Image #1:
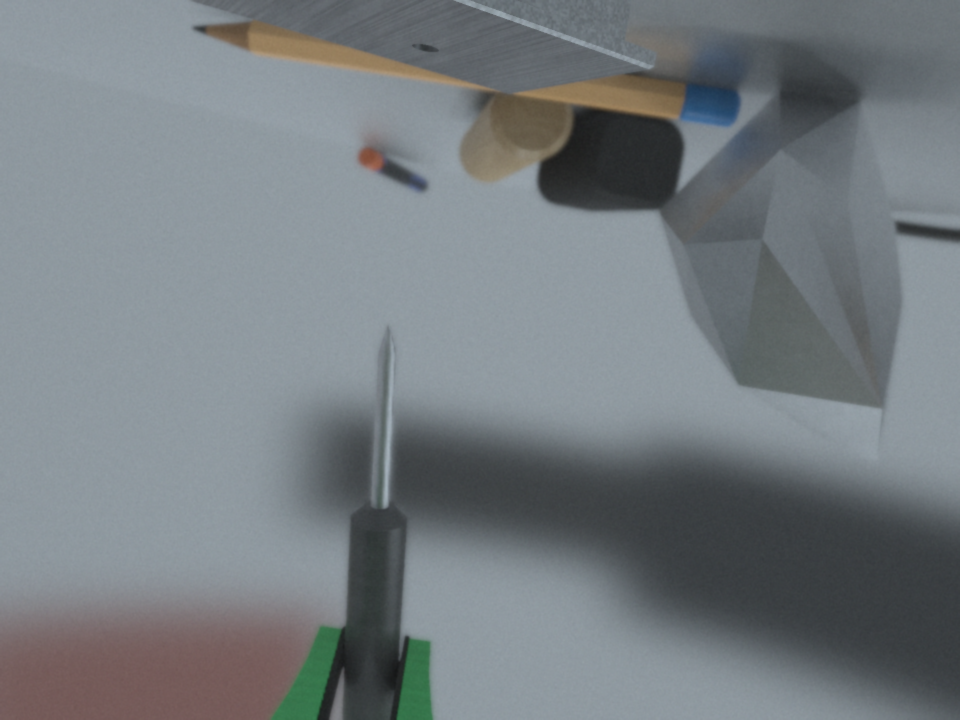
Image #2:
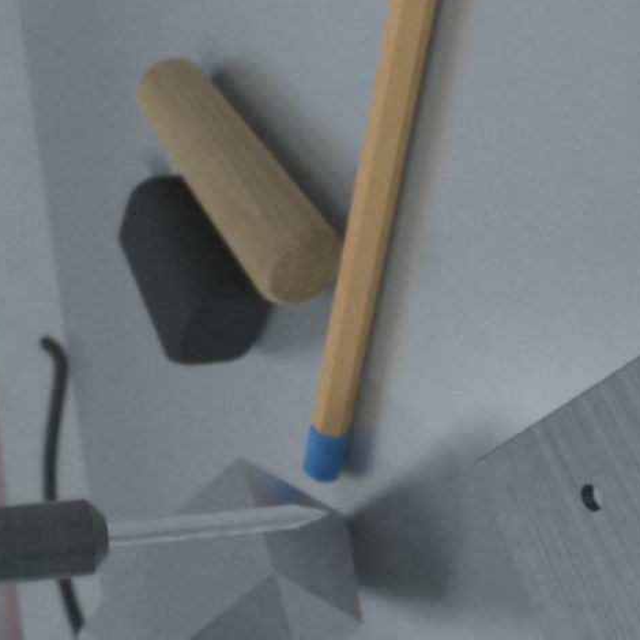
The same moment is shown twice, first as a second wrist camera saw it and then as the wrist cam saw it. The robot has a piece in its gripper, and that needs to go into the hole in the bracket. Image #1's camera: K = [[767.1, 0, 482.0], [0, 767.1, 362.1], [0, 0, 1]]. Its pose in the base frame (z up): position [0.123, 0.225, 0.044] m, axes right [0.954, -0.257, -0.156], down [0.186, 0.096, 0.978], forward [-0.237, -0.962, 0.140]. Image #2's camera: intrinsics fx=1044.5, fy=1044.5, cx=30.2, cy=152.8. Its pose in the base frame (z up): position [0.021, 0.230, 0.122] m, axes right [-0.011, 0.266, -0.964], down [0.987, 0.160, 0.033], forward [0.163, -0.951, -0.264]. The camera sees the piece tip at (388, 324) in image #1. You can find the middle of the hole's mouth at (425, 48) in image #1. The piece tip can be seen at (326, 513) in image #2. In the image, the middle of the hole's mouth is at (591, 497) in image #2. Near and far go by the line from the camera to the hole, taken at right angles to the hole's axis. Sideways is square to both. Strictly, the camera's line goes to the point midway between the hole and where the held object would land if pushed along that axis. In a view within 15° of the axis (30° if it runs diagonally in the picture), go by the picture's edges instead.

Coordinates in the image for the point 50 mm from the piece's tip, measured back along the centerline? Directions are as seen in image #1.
(372, 637)

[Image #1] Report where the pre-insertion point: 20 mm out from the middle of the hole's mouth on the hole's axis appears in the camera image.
(403, 205)

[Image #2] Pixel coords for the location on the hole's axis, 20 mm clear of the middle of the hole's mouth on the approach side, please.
(457, 517)

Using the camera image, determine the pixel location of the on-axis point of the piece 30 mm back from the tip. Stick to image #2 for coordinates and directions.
(83, 536)

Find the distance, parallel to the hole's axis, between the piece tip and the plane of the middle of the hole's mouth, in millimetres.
36 mm

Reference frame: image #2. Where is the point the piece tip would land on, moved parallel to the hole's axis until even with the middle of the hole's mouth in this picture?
(572, 478)

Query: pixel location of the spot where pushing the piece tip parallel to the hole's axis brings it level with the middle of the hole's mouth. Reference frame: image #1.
(426, 54)

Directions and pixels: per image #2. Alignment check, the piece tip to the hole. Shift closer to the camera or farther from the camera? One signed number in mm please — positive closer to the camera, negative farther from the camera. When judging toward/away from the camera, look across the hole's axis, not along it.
2

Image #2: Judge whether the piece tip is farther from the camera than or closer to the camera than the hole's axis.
Farther

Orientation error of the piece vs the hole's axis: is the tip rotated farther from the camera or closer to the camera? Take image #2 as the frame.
Closer

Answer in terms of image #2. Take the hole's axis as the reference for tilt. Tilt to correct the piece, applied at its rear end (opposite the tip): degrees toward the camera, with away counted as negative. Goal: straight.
7.9°

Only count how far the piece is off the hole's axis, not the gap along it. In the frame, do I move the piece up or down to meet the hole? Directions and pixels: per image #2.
down

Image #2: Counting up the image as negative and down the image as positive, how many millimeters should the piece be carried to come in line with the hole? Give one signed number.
+3 mm

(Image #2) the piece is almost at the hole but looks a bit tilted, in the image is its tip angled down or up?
its tip is angled down.

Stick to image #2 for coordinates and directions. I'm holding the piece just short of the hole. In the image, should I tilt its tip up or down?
Up

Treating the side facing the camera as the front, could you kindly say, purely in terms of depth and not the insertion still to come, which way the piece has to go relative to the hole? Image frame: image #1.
Toward the front

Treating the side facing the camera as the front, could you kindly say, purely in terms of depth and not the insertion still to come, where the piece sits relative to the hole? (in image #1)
Behind it
